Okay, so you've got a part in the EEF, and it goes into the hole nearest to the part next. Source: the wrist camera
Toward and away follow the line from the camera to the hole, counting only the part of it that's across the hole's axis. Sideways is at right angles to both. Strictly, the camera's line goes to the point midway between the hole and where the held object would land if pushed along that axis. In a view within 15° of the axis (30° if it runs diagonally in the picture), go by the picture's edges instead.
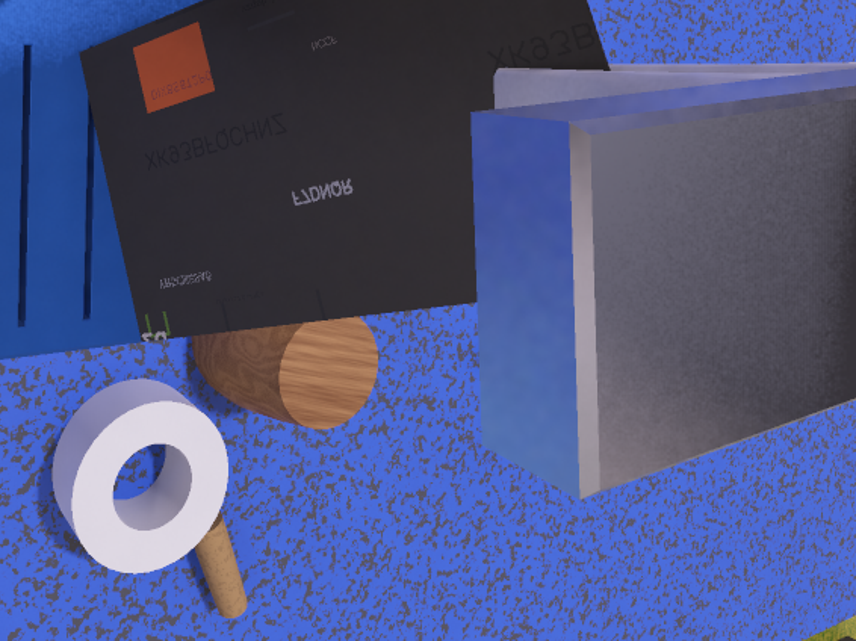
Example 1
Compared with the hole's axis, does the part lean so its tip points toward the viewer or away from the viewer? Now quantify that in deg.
16 degrees toward
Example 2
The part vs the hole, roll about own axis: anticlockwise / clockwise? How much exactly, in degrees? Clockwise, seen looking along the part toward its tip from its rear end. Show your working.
Across its tip, its midline runs from [81, 59] to [140, 333]
Matched to the hole, that would run from [88, 60] to [133, 335]
So it's rolled about 4° anticlockwise
So: 4 degrees anticlockwise
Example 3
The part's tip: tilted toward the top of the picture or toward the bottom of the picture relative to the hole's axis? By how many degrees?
28 degrees down
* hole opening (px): [90, 183]
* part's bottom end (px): [110, 192]
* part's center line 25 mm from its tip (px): [216, 163]
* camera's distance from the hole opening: 17.6 cm
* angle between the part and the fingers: 32 degrees
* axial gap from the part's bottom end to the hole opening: 12.9 mm
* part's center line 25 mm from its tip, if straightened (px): [168, 219]
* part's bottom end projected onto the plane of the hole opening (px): [86, 181]
